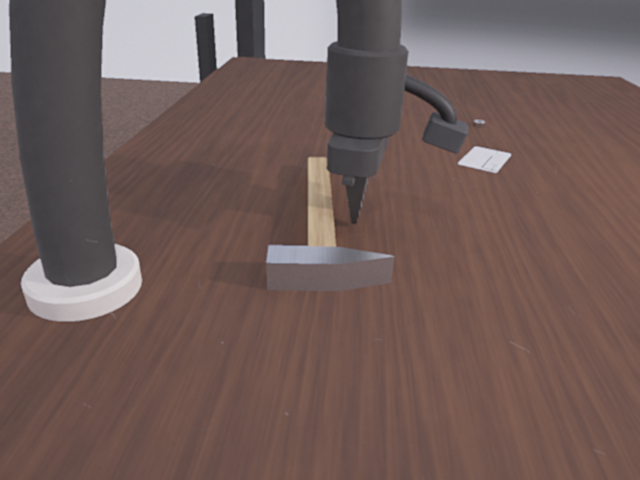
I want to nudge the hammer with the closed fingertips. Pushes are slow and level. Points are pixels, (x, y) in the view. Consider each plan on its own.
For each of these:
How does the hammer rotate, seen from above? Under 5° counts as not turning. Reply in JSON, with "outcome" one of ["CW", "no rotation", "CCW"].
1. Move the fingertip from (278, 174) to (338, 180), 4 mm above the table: {"outcome": "CW"}
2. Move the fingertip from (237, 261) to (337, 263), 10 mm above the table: {"outcome": "CCW"}
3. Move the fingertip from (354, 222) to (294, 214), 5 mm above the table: {"outcome": "CCW"}
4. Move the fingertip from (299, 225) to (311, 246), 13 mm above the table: {"outcome": "CW"}
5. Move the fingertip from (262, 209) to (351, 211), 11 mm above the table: {"outcome": "CW"}
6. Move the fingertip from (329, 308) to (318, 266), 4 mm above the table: {"outcome": "no rotation"}
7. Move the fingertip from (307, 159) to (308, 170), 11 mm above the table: {"outcome": "no rotation"}
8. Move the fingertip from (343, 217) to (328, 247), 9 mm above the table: {"outcome": "CCW"}
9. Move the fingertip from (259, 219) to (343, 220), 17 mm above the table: {"outcome": "CW"}
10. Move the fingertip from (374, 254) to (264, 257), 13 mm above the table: {"outcome": "CCW"}
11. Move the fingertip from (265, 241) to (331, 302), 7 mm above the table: {"outcome": "CCW"}
